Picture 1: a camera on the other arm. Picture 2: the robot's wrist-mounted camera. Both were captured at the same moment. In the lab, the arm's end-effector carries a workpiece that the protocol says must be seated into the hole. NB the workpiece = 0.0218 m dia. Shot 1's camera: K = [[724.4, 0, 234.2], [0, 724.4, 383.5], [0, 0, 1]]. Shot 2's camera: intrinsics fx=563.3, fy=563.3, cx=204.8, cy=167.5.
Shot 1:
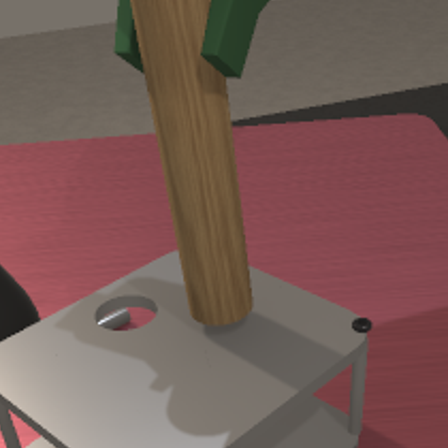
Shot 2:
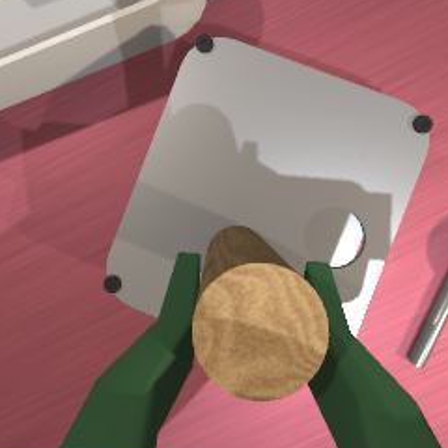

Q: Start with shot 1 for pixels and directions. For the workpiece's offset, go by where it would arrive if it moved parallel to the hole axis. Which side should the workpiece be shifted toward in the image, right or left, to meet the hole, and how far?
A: Left, 33.1 mm
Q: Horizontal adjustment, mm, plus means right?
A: -33.1 mm
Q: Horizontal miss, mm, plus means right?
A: 33.1 mm
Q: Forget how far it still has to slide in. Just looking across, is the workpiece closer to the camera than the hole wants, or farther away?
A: closer
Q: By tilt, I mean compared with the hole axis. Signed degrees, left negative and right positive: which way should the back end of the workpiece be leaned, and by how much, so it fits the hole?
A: +4°
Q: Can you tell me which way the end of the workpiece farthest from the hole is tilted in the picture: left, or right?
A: Left
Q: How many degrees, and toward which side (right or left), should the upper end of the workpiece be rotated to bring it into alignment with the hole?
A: 4° to the right
